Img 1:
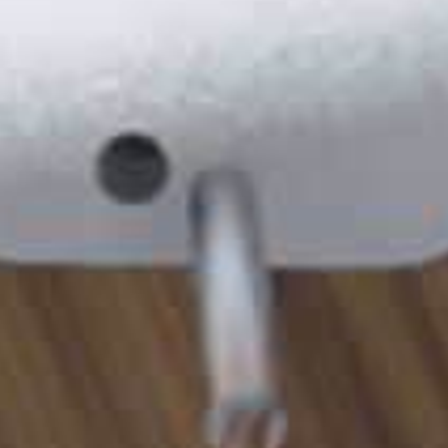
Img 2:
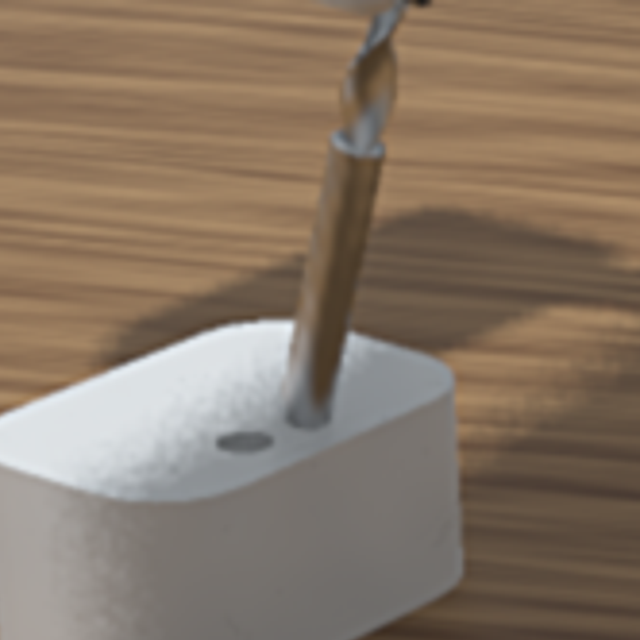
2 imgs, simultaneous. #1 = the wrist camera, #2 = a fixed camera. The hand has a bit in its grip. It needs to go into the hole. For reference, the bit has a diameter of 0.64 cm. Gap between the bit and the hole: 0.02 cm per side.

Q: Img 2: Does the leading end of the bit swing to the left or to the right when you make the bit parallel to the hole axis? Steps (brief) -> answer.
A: Leading end at (303, 418)
50 mm back along its center line: (379, 37)
If it were straight, that would be at (277, 6)
The difference has a component of 99.4 px to the right
At about 9.01 px/mm, that's 99.4 / 9.01 = 11.0 mm
Its rear end leans asin(11.0 / 50) = 13° that way, so its leading end points to the left
Answer: Right
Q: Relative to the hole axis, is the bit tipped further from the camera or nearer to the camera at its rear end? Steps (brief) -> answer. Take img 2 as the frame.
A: If it were straight, the bit would be seen about 68° from end-on
It's seen about 61° from end-on
Its rear end leans 68 - 61 = 7° nearer to the camera, so its leading end points further from the camera
Answer: Nearer
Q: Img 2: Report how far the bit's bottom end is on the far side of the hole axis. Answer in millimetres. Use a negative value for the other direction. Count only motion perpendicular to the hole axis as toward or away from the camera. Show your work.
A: Img 2: leading end at (303, 418), hole at (244, 442)
Img 1: leading end at (221, 192), hole at (132, 169)
Let g be the gap along the axis, d the offset away from img 2's camera, and s the offset to the right in img 2
s ≈ 7.0 mm
In img 2 it looks 2.5 mm out along the axis: 0.93 g + 0.38 d = 2.5
In img 1 it looks 0.3 mm out along the axis: 0.22 g - 0.8 d + 0.56 s = 0.3
Solving: g = 0.8 mm, d = 4.7 mm
Answer: 4.7
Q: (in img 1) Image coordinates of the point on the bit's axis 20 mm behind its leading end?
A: (233, 309)
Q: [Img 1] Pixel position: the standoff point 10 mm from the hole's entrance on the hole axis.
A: (126, 194)
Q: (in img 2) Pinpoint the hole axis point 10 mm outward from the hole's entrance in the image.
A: (238, 362)
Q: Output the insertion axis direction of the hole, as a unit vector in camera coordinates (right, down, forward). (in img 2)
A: [-0.05, 0.87, 0.48]
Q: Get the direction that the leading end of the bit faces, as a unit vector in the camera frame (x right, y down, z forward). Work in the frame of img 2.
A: [-0.29, 0.79, 0.54]
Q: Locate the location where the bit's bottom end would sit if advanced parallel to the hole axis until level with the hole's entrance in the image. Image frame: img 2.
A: (303, 424)
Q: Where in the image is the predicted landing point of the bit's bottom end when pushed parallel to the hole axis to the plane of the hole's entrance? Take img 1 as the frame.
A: (221, 190)
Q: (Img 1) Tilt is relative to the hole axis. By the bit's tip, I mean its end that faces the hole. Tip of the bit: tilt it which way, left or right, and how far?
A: 3° to the right
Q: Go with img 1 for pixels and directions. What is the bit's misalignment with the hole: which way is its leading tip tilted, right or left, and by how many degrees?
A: Left, 3 degrees
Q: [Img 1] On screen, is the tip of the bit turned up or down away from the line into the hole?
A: up
